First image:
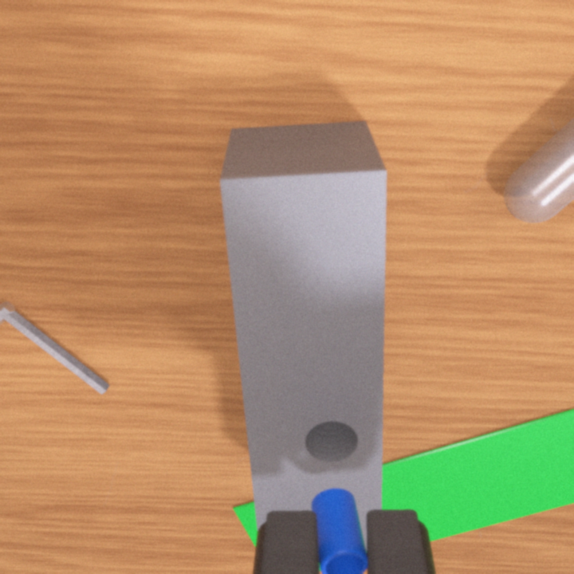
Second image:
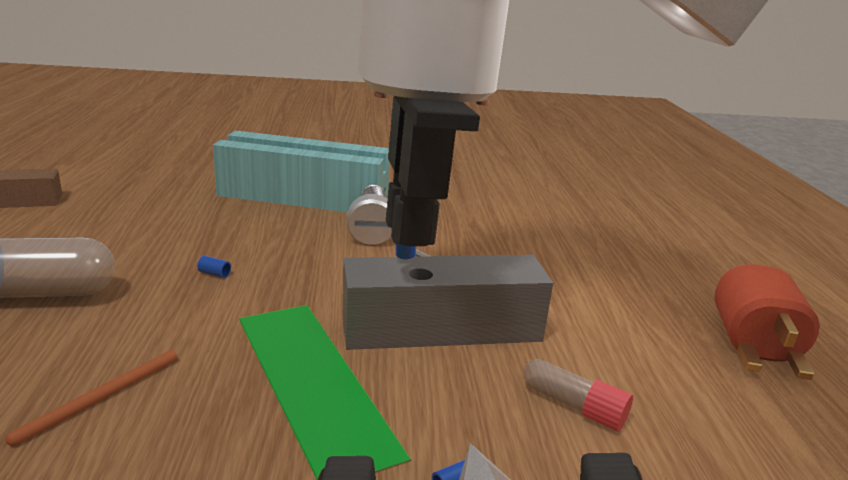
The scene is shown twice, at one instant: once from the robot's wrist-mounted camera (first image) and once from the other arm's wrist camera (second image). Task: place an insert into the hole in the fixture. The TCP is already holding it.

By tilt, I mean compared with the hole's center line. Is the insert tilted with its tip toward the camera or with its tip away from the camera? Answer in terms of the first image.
It's tilted 4° with its tip toward the camera.

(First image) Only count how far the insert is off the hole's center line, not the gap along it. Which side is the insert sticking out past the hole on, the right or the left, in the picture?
left

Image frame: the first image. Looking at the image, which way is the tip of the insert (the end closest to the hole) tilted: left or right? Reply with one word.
left

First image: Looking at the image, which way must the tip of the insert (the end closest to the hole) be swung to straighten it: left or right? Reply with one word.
right

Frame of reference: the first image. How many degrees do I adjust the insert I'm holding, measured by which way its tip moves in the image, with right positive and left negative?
4°

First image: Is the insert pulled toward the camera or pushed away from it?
pushed
